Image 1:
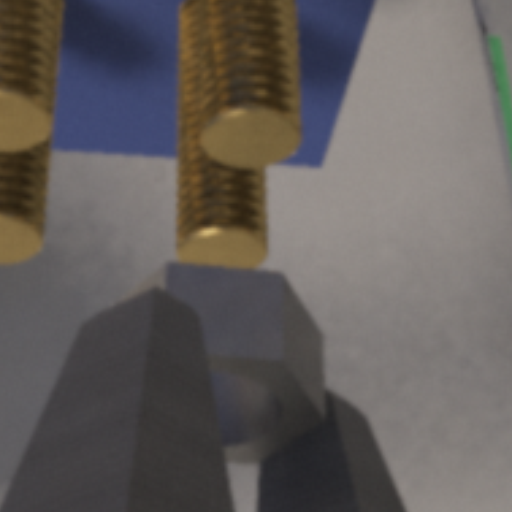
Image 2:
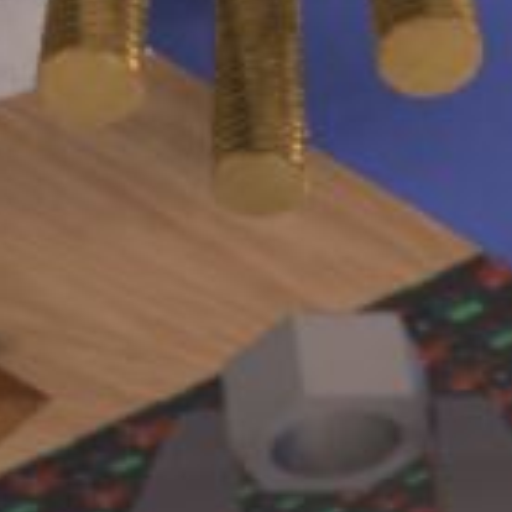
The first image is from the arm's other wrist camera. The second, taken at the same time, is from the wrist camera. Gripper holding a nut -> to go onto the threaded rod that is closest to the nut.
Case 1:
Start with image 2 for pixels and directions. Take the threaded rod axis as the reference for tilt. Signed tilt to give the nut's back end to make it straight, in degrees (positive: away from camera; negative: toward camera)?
-2°
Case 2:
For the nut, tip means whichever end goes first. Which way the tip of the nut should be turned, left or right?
It should be turned to the right.
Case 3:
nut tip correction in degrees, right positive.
6
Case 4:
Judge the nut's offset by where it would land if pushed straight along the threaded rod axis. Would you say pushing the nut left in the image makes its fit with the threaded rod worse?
No
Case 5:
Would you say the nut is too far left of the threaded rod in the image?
No
